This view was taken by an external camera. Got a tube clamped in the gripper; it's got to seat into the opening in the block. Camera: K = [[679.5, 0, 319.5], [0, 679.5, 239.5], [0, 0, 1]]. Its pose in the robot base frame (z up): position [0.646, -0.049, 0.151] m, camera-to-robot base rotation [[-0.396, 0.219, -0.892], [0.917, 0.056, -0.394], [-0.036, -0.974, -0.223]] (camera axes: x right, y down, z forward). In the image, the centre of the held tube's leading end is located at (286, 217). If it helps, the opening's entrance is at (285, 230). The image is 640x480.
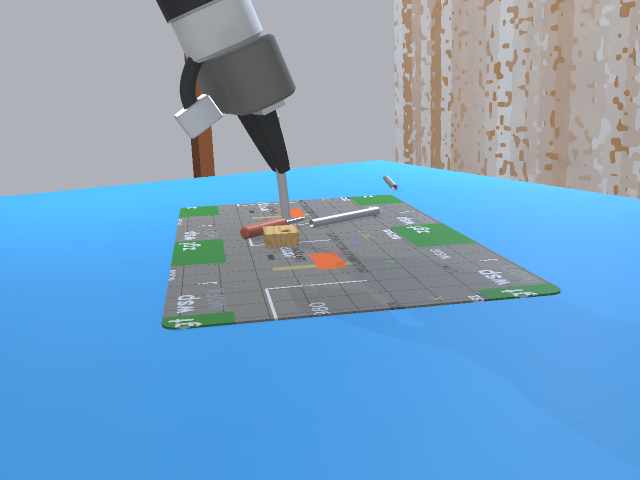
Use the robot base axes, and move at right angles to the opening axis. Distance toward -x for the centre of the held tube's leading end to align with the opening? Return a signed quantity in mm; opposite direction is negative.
-3.5

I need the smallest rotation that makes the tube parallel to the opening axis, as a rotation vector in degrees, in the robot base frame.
[1, -10, 0]

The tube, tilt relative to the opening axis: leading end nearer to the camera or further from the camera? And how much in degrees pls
further, 9°

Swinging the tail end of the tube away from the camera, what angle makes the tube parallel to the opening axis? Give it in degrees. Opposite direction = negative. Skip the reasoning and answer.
9

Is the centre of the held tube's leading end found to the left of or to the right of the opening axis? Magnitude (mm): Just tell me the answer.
right, 1.3 mm

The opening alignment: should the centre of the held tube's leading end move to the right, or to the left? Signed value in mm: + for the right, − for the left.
-1.3

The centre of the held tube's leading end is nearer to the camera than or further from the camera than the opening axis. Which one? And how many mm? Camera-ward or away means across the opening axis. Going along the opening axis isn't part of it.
Can't tell exactly from this view: probably between 3.0 mm nearer and 17.0 mm further. A closer look or another angle would help.

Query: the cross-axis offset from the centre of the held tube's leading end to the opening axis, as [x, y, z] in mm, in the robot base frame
[3.5, 0.3, 0.0]
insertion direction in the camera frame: [0.04, 0.97, 0.22]
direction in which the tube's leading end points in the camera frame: [0.09, 0.92, 0.38]
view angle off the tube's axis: 70°
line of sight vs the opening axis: 78°
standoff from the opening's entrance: 12.7 mm
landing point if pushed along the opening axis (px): (286, 230)
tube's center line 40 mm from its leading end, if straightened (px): (284, 176)
